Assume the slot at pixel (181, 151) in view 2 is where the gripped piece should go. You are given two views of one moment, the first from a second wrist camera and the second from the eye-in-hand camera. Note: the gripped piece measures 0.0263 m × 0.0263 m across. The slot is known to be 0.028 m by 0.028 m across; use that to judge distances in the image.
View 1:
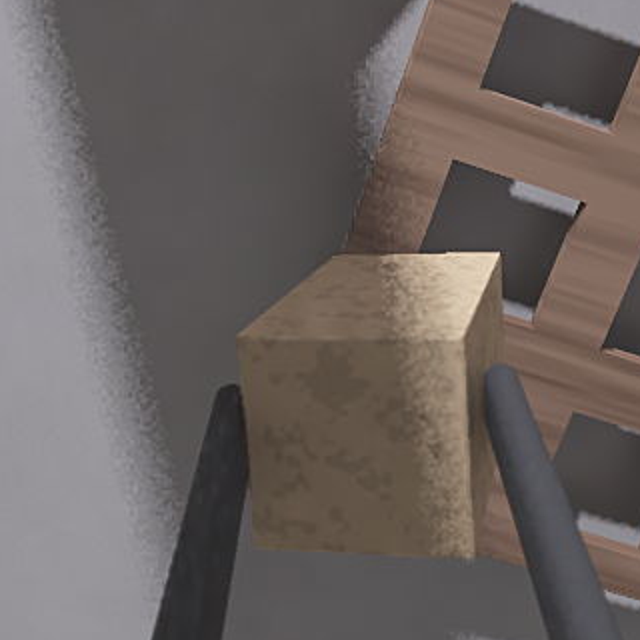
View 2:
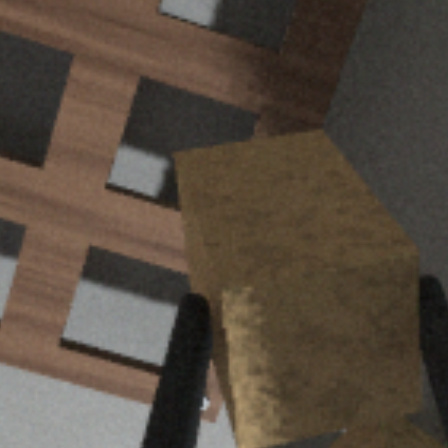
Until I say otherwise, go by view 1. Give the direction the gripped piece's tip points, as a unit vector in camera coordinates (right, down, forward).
[0.22, -0.16, 0.96]
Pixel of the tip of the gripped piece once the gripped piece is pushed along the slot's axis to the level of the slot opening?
[404, 255]
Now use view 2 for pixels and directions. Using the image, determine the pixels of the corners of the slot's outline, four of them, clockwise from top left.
[138, 74], [259, 113], [222, 225], [104, 188]
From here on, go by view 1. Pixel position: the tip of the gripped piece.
[420, 334]
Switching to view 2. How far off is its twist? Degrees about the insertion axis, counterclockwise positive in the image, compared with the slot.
+23
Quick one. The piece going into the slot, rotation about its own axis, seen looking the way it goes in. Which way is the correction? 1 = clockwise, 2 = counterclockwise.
1
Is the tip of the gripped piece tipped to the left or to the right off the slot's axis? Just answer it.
left
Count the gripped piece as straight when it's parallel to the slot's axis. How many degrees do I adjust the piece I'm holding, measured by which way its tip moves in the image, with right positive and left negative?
15°
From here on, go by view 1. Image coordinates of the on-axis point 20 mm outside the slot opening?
[511, 280]
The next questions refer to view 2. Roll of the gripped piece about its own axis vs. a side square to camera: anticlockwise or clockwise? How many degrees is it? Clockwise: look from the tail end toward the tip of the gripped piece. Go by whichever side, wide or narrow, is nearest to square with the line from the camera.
clockwise, 19°
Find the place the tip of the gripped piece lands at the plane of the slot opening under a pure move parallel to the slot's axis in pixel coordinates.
[261, 144]
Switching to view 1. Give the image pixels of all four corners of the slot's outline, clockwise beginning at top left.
[453, 158], [587, 203], [534, 330], [404, 289]
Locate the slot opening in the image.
[494, 246]
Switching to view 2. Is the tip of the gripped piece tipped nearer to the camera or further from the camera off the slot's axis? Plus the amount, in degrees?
nearer, 2°
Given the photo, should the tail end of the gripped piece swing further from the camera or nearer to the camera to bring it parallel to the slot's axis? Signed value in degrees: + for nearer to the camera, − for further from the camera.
2
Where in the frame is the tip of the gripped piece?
[254, 206]
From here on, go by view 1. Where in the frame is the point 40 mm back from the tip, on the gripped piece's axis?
[366, 426]
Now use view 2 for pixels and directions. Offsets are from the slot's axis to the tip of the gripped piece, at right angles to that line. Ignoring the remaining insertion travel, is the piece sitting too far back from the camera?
No.
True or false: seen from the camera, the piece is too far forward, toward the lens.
True
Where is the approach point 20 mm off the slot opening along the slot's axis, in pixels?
[169, 179]
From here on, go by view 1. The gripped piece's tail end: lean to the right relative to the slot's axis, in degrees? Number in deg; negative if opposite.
-11
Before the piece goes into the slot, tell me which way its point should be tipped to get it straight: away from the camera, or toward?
Toward
